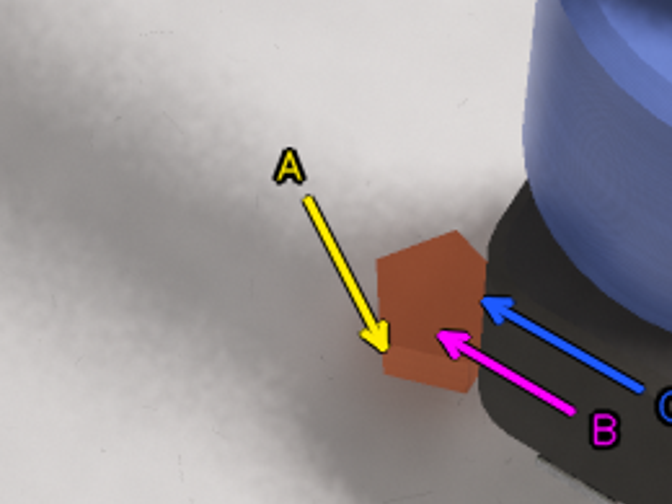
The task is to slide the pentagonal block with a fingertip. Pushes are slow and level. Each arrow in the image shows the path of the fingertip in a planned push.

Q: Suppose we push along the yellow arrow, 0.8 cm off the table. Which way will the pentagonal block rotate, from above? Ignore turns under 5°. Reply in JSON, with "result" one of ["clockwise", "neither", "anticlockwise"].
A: {"result": "anticlockwise"}
